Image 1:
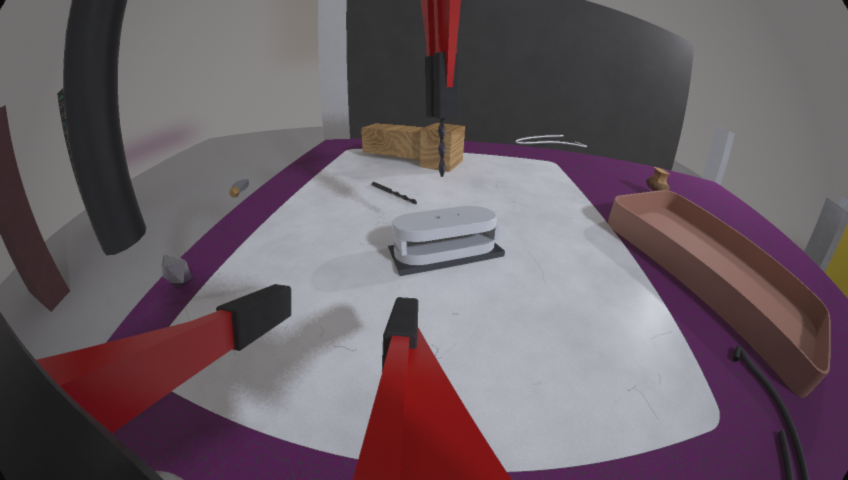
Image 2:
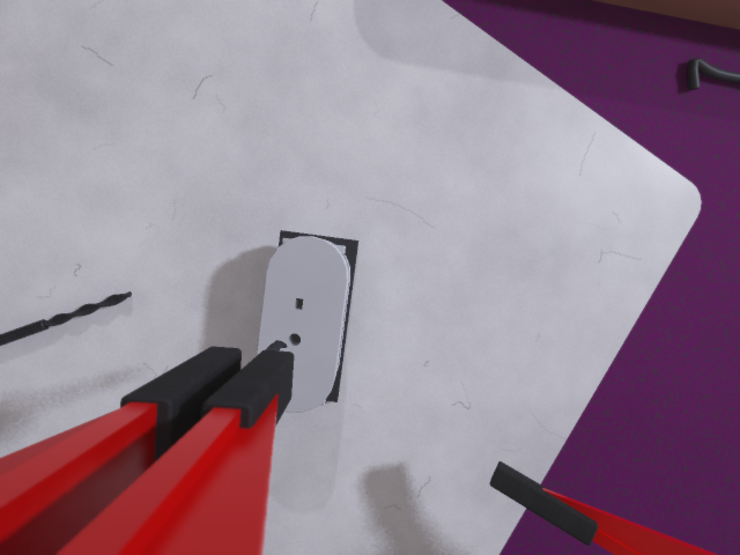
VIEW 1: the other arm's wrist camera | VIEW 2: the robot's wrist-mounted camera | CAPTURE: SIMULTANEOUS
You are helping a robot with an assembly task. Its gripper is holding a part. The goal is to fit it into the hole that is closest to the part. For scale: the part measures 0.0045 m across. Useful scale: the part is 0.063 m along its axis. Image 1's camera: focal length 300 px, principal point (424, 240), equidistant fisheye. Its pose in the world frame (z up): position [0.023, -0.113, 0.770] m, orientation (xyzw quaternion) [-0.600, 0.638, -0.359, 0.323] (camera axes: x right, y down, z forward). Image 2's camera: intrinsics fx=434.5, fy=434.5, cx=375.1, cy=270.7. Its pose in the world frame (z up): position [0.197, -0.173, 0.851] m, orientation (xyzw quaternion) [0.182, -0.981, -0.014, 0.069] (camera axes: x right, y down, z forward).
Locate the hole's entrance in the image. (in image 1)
(436, 217)
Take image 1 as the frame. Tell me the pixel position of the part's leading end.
(441, 176)
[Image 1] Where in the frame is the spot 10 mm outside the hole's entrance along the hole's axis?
(436, 202)
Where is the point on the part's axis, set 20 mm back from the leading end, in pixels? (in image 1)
(441, 144)
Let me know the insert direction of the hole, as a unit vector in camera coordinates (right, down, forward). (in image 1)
[0.02, 0.90, 0.43]
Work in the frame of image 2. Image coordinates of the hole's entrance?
(294, 339)
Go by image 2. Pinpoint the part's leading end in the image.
(280, 344)
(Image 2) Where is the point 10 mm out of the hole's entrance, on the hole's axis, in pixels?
(289, 345)
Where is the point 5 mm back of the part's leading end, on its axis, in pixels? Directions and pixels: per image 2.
(277, 347)
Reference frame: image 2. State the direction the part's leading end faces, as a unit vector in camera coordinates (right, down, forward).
[-0.01, -0.04, 1.00]
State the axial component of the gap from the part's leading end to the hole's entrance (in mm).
26.8
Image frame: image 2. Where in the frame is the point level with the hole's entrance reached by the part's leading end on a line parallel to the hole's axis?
(295, 330)
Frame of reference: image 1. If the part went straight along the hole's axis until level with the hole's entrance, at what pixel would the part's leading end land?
(441, 216)
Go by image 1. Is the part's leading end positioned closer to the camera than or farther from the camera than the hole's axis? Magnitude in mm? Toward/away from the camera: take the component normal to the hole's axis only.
1.5 mm farther
